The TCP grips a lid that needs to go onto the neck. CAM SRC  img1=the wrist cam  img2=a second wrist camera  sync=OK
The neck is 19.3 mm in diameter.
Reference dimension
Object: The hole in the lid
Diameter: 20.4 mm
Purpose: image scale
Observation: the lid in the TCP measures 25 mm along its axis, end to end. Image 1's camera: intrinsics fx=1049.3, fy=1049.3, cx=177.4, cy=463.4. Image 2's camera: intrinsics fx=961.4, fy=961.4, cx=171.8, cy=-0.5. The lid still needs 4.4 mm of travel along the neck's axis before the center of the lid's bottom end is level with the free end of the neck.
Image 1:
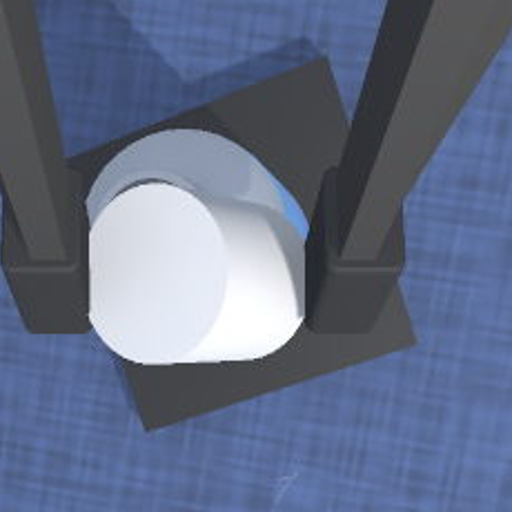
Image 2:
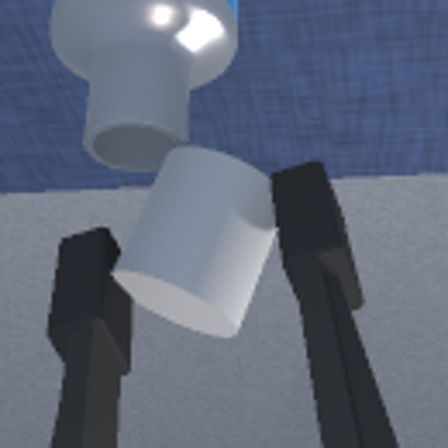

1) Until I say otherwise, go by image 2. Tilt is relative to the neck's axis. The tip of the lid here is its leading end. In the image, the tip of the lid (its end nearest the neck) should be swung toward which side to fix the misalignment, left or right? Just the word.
left
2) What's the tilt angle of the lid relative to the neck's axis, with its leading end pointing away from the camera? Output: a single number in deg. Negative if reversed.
-6
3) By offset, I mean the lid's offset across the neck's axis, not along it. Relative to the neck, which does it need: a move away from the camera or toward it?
toward
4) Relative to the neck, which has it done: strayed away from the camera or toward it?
away
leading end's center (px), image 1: [242, 282]
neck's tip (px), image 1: [150, 229]
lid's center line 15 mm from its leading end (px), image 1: [190, 278]
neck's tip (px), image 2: [134, 148]
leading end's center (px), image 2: [226, 180]
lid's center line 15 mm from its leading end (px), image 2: [195, 253]
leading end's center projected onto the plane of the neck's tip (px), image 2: [226, 158]
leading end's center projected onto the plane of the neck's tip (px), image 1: [246, 282]
